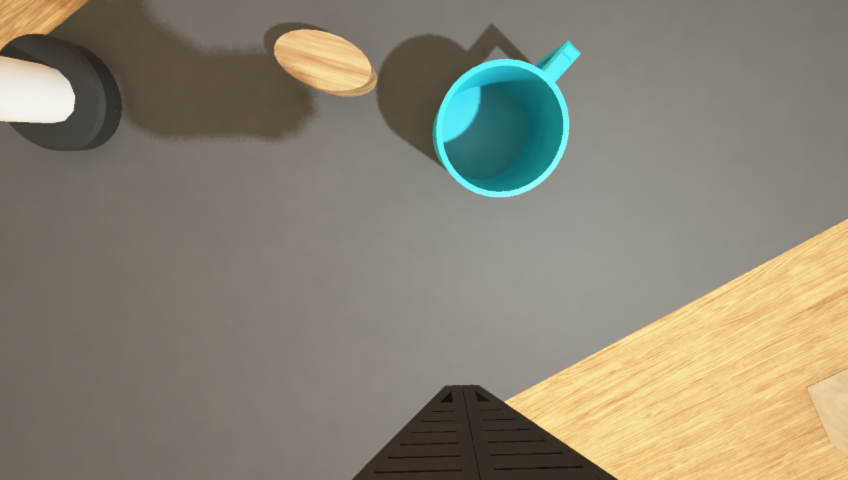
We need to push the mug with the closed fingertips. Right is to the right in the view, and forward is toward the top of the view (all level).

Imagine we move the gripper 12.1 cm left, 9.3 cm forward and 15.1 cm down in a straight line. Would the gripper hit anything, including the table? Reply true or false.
false
